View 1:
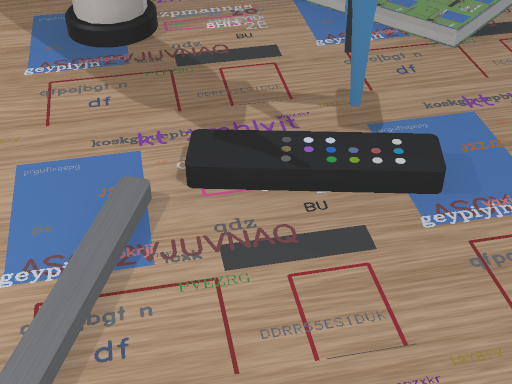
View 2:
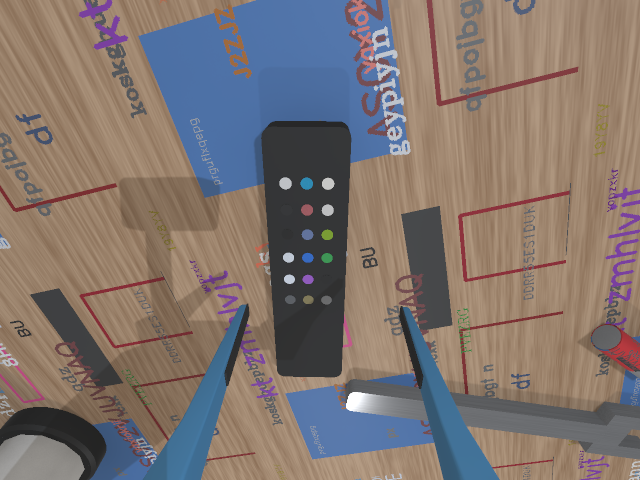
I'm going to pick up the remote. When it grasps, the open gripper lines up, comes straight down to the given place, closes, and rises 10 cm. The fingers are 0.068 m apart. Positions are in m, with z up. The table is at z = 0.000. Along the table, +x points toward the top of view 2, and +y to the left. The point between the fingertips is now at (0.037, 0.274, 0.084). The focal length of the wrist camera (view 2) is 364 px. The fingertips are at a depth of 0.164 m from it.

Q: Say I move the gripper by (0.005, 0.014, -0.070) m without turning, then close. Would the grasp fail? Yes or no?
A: No

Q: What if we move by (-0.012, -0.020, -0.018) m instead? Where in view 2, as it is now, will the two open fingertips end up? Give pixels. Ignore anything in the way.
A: (296, 306) and (429, 308)

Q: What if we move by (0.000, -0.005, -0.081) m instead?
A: (280, 232) and (384, 233)

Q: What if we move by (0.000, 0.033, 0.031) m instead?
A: (145, 359) and (325, 361)

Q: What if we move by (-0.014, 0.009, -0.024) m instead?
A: (242, 302) and (371, 304)
